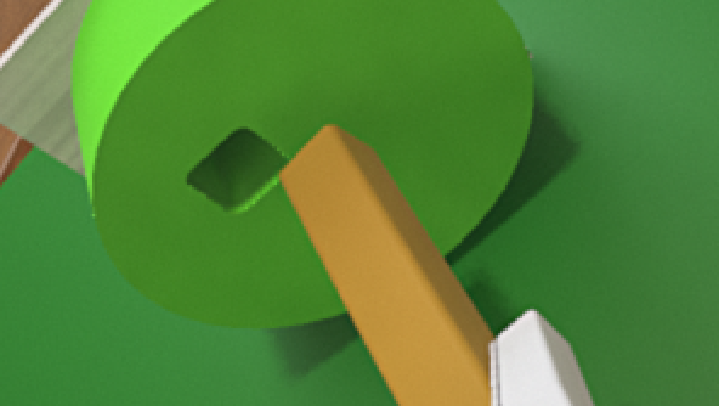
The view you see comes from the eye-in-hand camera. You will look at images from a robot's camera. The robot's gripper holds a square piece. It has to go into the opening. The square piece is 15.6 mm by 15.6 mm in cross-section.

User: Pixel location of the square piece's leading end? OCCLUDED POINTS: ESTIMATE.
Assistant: [327, 164]
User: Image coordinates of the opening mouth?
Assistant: [239, 172]
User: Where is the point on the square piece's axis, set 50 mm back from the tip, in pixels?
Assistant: [441, 359]
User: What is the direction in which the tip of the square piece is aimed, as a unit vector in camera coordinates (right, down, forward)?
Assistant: [-0.47, -0.68, 0.56]
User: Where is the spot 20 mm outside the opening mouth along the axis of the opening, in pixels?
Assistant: [266, 237]
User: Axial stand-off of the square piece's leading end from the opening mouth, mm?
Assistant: 11.5 mm
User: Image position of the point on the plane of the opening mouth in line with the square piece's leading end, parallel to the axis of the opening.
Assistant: [309, 130]
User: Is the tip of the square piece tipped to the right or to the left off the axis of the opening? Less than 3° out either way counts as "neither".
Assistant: neither
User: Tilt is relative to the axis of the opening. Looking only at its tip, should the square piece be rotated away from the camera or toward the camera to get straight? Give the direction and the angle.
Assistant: Away from the camera, 2.6°
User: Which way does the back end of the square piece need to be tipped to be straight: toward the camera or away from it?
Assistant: The back end needs to be tipped toward the camera.
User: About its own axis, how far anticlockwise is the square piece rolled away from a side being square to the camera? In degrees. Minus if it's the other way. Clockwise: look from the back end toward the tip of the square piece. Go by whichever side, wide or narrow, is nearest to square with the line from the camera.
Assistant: 22.1
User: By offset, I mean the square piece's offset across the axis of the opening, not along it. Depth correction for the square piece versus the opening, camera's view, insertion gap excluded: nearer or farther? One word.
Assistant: farther
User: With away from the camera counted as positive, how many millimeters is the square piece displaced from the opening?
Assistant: -2.1 mm
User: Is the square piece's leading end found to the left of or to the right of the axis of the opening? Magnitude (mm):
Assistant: Right, 16.9 mm
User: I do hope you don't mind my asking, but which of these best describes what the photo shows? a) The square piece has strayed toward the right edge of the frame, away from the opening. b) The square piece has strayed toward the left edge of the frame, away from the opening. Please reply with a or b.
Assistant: a
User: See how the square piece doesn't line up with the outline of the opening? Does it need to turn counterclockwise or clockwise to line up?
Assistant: clockwise
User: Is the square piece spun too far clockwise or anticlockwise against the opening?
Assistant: anticlockwise
